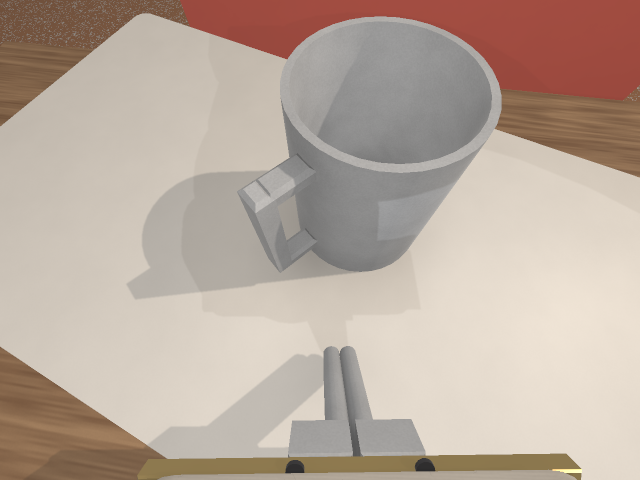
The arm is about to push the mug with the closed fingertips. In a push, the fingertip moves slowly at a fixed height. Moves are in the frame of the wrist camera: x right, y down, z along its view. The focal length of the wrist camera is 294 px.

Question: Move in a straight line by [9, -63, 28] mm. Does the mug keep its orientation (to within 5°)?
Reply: Yes

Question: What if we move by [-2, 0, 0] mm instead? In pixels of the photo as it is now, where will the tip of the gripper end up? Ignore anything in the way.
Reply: [336, 359]

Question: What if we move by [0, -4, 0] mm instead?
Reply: [339, 351]

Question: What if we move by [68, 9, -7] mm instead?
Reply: [475, 382]
